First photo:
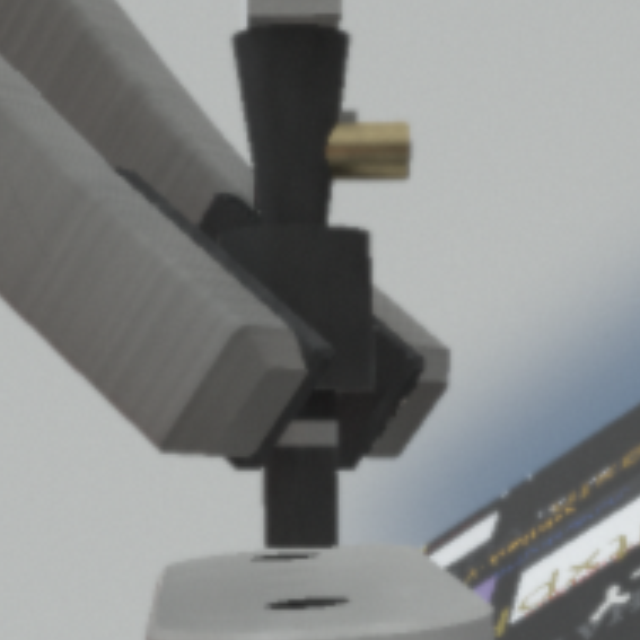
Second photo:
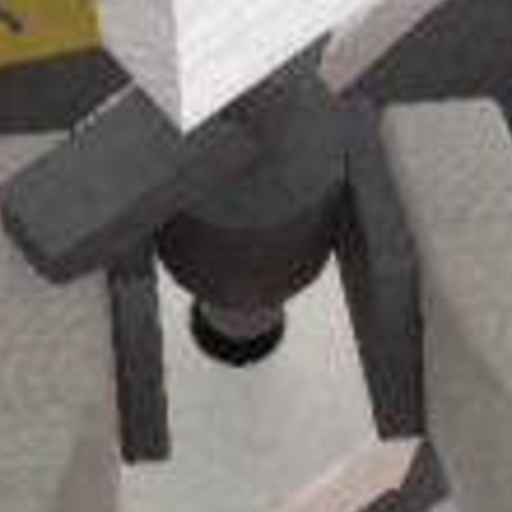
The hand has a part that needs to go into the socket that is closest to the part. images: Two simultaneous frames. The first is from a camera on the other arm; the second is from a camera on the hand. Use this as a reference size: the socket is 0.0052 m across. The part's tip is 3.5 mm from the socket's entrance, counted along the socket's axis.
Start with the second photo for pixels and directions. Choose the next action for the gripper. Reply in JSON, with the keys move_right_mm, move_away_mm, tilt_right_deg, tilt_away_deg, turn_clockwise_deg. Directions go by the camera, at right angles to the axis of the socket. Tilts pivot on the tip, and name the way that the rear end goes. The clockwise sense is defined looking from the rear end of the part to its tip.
{"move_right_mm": 0.0, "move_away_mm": 0.1, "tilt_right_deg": 4, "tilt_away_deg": 1, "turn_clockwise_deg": 0}
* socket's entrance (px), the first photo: (307,603)
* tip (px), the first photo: (301,547)
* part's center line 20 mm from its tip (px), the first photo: (294,227)
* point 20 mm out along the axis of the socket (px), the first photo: (284,282)
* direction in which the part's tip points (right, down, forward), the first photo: [0.02, 1.00, 0.01]
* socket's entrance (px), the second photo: (237,320)
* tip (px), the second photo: (242,297)
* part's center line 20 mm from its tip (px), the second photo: (246,132)
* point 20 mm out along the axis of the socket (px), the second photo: (272,163)
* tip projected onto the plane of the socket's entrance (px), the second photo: (237,322)
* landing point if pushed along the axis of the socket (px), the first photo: (305,603)
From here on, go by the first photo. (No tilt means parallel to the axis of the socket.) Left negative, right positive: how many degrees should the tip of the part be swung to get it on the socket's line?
2.8°
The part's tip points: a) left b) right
a
